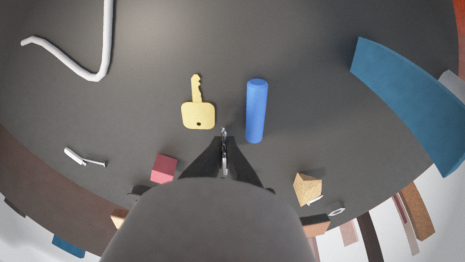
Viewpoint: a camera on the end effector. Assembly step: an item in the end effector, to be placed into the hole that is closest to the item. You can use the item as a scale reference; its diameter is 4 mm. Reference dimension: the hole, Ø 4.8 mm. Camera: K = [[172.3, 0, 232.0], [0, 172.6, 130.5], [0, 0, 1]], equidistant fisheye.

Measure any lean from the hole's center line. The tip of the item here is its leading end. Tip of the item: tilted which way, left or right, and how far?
6° to the right
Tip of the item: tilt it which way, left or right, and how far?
6° to the left
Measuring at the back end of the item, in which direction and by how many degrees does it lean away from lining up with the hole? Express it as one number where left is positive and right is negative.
+6°
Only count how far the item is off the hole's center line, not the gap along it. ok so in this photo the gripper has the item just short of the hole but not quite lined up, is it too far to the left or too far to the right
too far to the right
